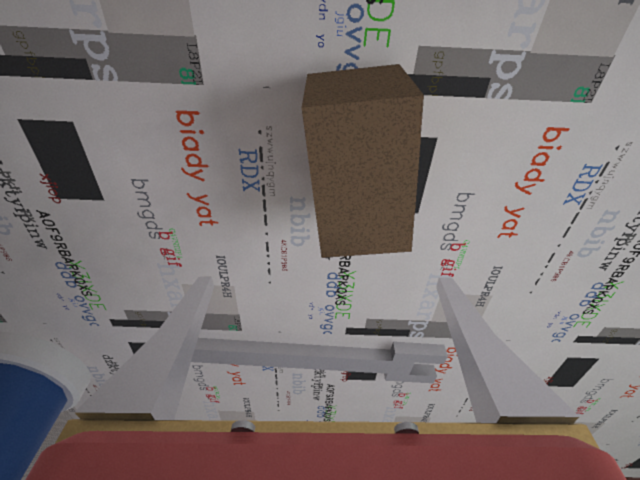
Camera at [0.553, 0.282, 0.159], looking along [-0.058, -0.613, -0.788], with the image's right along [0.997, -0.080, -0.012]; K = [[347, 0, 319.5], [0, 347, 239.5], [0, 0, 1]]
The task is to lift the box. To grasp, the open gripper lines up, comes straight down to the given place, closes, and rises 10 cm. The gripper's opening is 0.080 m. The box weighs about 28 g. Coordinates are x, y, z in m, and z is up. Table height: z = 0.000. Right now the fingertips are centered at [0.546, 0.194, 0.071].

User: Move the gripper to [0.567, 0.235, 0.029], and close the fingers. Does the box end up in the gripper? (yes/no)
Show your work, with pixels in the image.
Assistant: Open fingertips: [266, 122] and [479, 122]
Their height above the table: 0.029 m
Way in: clear.
The fingers overlap it by 0.016 m from their tips.
Width at the pads: 0.038 m
Once gripped, the pads press on it head-on.
Weight: about 28 g
Center of mass: [359, 162], 0.020 m horizontally from the middle of where it's gripped
The pads can hold that.
Answer: yes

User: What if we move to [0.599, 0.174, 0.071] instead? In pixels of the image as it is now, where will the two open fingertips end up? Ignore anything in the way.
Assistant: [361, 312] and [570, 313]

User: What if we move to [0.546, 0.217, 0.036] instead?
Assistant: [219, 177] and [422, 177]
